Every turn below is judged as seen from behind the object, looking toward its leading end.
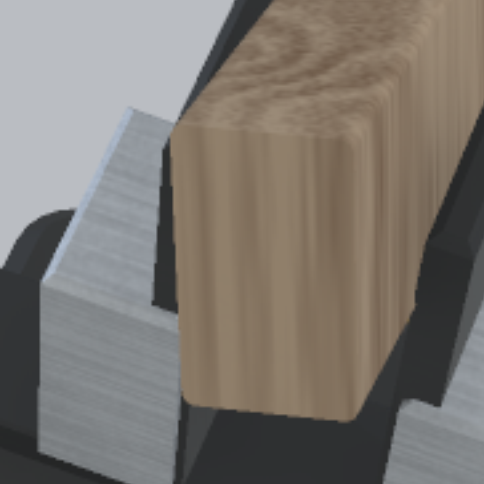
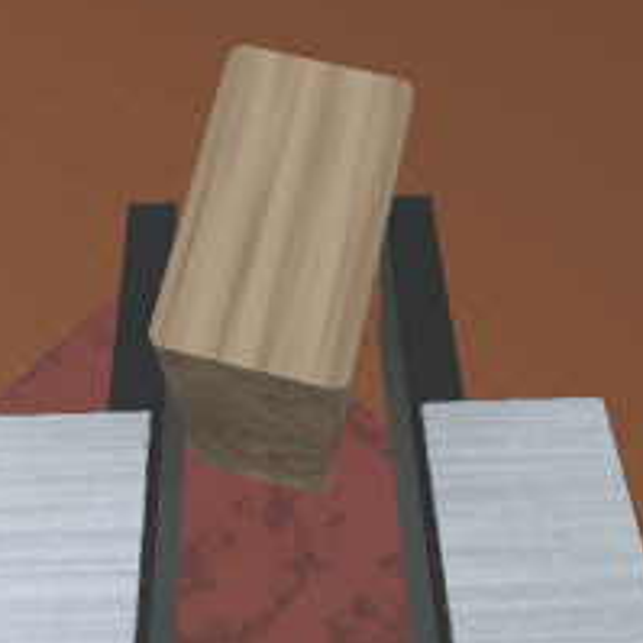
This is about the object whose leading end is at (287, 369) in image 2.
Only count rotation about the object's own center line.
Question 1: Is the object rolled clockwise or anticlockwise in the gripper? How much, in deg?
clockwise, 15 deg
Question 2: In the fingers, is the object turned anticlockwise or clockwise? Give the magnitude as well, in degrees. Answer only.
clockwise, 15 deg
